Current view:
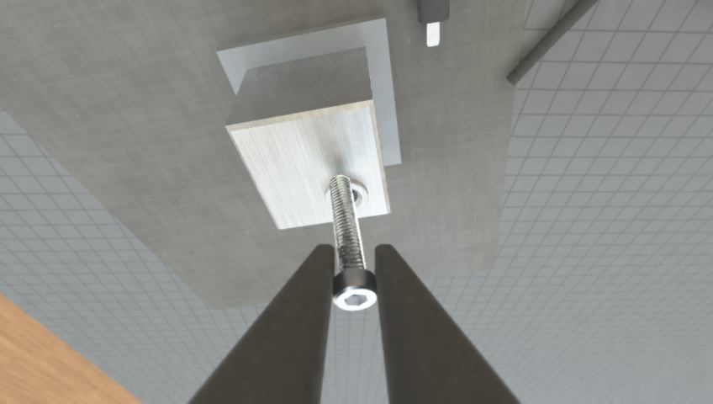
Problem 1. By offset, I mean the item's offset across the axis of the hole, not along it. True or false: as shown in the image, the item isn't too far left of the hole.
False

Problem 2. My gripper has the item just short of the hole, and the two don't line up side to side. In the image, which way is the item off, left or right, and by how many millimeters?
Left, 2 mm

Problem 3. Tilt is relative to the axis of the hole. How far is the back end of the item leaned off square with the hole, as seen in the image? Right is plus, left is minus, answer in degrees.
5°

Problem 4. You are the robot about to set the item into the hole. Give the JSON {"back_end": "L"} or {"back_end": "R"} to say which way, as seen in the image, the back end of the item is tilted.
{"back_end": "R"}

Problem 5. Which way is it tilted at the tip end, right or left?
left

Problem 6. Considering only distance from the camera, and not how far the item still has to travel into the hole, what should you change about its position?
Move it farther from the camera

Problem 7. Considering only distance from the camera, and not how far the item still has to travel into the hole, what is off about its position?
It is too close to the camera

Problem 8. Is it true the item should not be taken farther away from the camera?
No
